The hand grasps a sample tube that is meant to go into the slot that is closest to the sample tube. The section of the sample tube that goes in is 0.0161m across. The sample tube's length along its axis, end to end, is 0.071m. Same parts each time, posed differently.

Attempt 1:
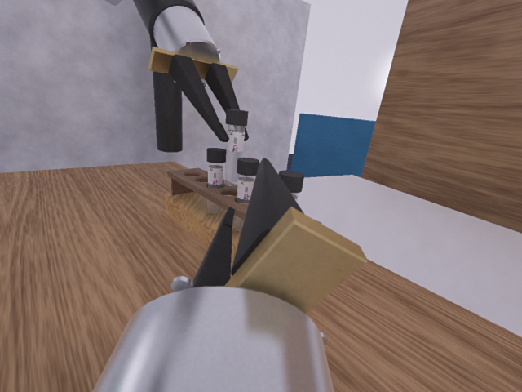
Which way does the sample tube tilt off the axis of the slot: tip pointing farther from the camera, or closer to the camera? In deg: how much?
2° farther
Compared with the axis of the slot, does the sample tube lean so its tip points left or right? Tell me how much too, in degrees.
0°
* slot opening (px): [229, 192]
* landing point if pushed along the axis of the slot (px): [231, 193]

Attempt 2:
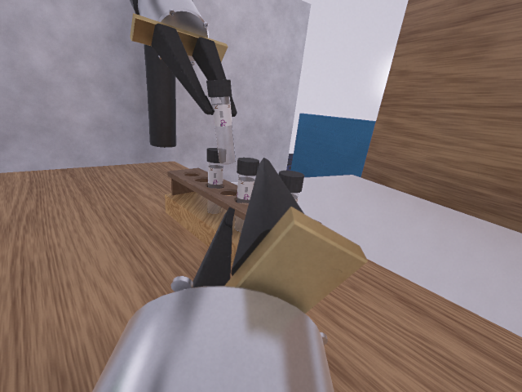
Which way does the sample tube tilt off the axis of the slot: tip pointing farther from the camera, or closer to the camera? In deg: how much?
6° farther
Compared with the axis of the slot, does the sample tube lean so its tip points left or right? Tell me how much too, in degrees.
9° right
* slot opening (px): [229, 192]
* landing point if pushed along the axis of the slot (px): [225, 193]

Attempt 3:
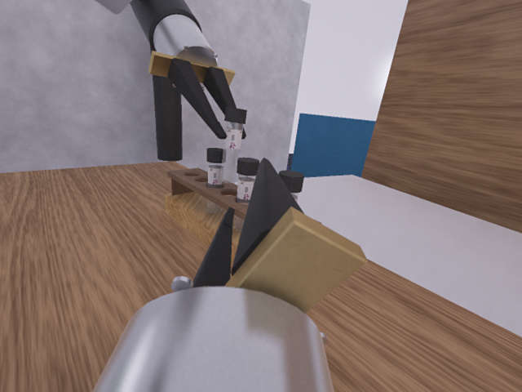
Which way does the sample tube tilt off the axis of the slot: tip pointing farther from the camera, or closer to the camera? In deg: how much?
1° closer
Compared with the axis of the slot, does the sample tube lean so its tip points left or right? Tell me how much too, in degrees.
3° left
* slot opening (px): [229, 192]
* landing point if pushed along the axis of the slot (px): [227, 191]

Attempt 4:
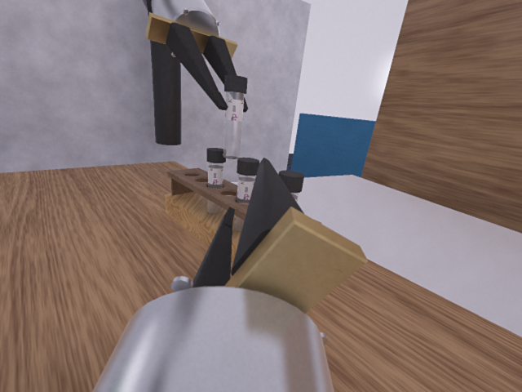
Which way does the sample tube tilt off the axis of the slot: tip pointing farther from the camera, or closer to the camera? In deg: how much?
0°
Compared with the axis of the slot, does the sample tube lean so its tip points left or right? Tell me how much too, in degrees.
0°
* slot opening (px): [229, 192]
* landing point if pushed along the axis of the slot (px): [229, 192]

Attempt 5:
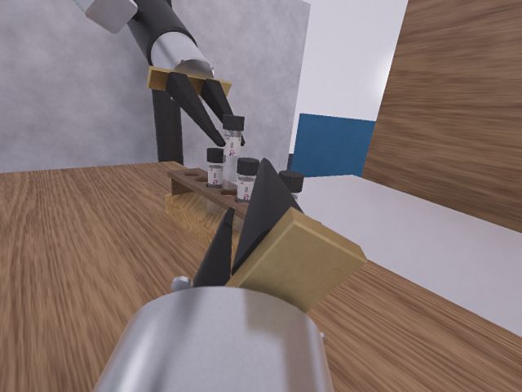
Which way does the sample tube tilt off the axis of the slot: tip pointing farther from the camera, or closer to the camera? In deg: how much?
0°
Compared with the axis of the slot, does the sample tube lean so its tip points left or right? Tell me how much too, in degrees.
0°
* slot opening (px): [229, 192]
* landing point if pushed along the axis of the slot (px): [229, 192]
